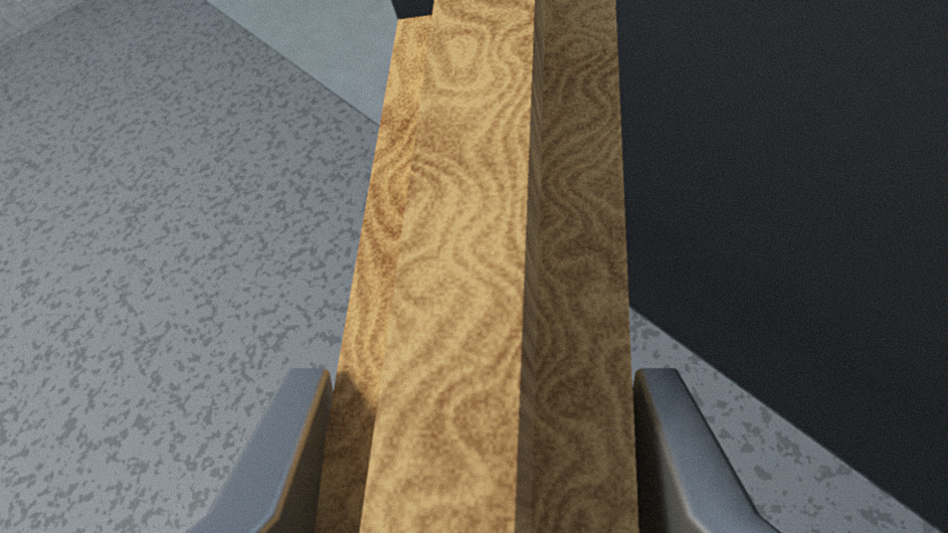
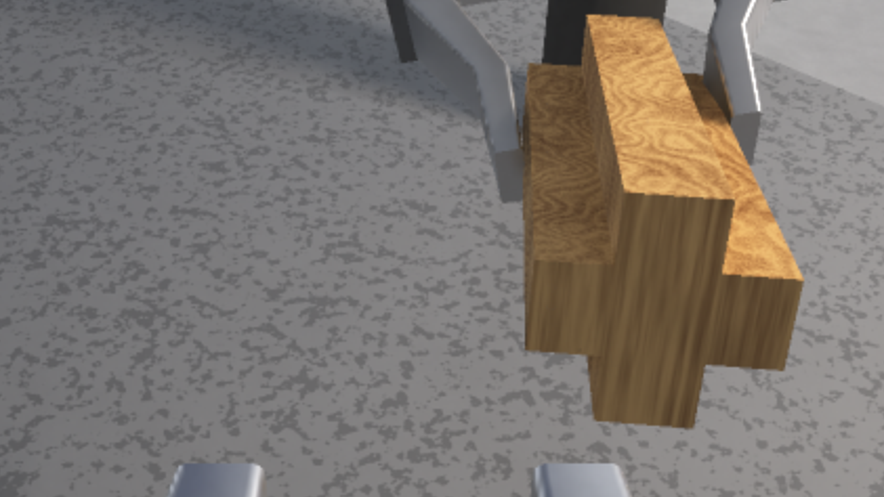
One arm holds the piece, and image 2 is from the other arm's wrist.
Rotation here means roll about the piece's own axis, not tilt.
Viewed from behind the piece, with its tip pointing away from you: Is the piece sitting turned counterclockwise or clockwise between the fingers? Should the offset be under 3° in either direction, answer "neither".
Counterclockwise
